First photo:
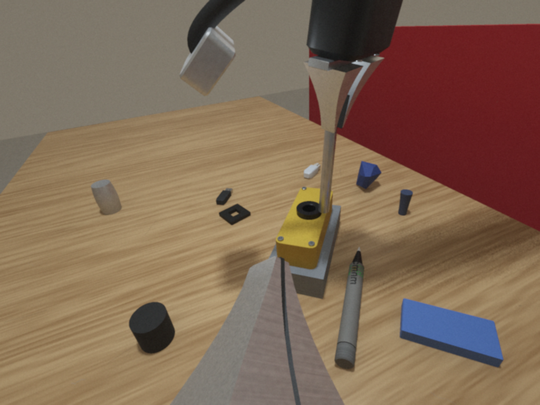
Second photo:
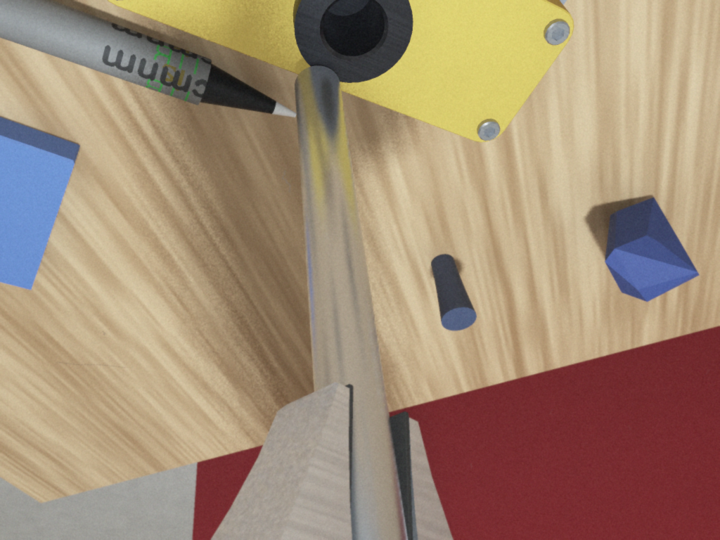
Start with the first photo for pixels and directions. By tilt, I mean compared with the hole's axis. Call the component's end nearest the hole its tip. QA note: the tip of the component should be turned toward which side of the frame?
Right
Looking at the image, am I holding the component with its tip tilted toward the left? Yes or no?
Yes
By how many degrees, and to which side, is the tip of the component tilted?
3° to the left
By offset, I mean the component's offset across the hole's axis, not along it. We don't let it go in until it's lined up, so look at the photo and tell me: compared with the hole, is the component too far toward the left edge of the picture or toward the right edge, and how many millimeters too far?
Toward the right edge, 16.7 mm
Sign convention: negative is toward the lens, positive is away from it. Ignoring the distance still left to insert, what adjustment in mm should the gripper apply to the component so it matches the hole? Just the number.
5.5
